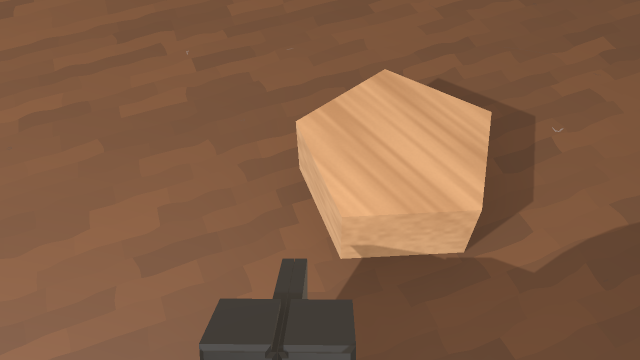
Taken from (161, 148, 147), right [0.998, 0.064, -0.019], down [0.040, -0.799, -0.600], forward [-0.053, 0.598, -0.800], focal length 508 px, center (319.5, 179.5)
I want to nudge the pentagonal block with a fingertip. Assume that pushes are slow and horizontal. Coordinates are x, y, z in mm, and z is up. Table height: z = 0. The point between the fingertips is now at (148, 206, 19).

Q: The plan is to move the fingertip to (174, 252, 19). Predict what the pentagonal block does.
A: It slides along with almost no turn.

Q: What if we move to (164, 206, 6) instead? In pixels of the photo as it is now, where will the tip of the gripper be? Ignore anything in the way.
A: (352, 315)

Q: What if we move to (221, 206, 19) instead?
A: (573, 308)

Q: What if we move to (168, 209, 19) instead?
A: (370, 287)

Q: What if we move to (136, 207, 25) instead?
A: (249, 274)

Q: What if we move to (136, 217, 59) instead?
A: (236, 168)
